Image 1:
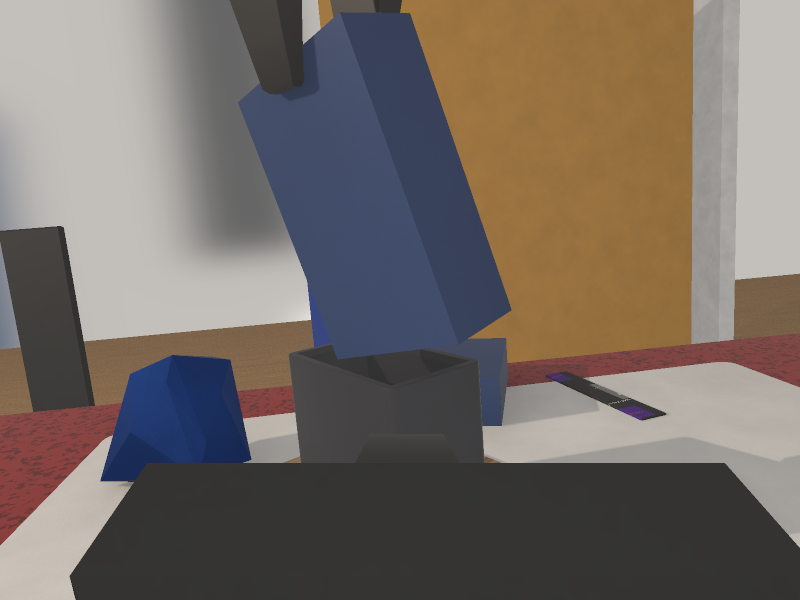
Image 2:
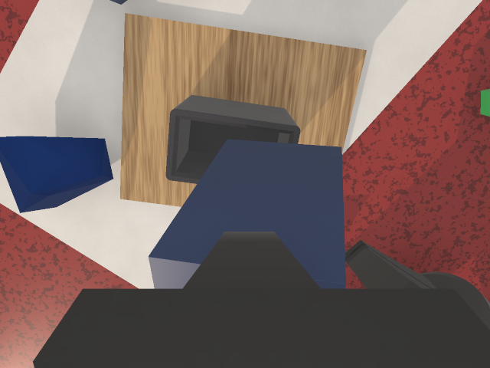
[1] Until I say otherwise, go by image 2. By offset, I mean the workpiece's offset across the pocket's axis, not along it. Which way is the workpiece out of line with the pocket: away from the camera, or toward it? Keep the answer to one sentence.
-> It is out of line away from the camera.

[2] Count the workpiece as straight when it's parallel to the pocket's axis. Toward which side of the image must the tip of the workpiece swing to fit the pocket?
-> Left

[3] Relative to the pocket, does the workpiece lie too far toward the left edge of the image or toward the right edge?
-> It lies too far toward the right edge.

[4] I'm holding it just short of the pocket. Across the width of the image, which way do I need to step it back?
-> To the left.

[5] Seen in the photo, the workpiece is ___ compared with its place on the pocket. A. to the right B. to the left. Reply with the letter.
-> A

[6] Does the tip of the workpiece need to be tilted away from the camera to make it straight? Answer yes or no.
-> yes

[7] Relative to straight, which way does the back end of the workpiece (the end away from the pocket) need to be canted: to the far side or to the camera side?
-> Camera side

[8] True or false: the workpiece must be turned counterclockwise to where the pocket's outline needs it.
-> False

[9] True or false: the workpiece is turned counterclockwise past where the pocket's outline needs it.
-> True

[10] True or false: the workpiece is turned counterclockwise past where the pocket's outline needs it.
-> True
